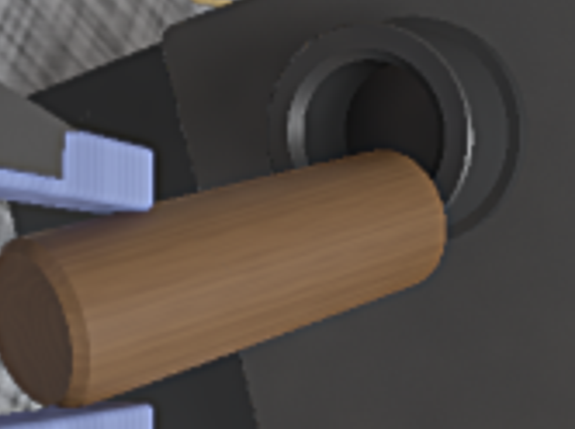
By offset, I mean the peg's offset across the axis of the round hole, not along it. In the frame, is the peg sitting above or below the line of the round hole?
Below
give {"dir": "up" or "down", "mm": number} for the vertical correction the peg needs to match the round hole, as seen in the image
{"dir": "up", "mm": 12.4}
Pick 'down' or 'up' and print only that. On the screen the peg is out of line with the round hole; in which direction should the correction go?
up
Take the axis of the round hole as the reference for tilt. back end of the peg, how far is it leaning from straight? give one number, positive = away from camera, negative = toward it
+18°
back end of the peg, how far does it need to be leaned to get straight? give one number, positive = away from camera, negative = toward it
-18°
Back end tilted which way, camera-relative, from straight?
Away from the camera.
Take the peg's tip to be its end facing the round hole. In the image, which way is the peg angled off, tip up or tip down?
Tip up
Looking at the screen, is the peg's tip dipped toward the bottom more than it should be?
No
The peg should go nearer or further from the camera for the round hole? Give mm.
Further, 4.1 mm.
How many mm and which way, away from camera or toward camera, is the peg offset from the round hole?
4.1 mm toward the camera.
